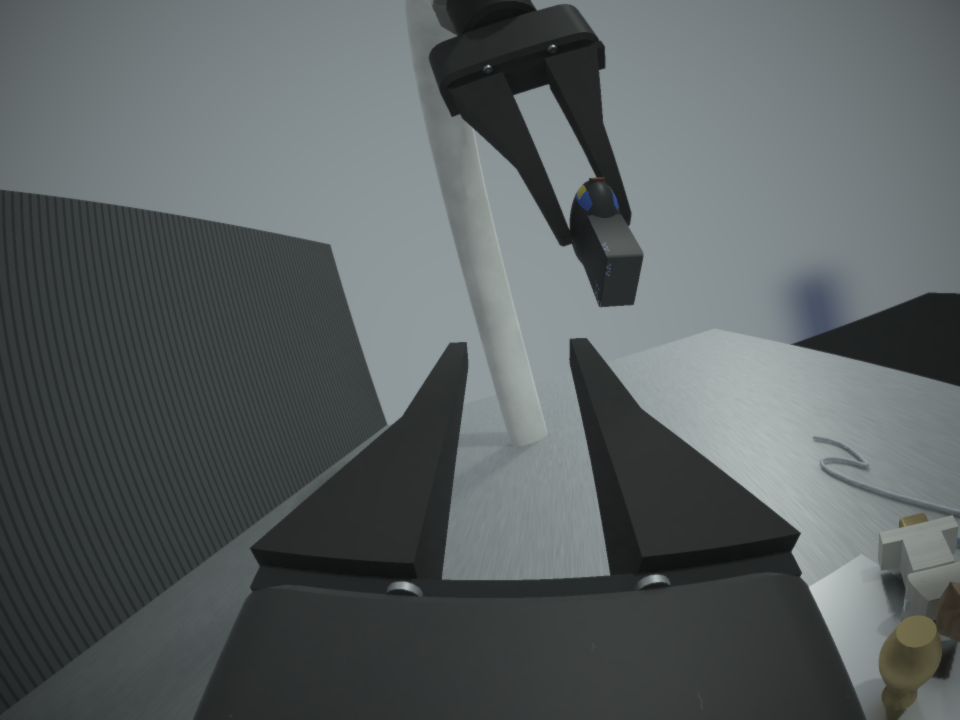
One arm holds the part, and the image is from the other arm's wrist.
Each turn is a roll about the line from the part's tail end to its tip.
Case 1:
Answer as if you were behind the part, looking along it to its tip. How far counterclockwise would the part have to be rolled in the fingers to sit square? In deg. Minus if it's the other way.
-16
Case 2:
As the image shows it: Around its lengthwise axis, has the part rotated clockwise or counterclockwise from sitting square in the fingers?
Clockwise
